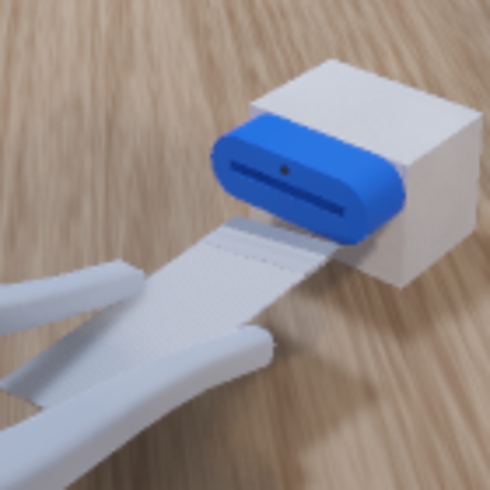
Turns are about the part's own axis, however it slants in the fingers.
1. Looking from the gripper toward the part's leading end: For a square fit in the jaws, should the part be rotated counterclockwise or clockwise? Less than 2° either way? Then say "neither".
clockwise
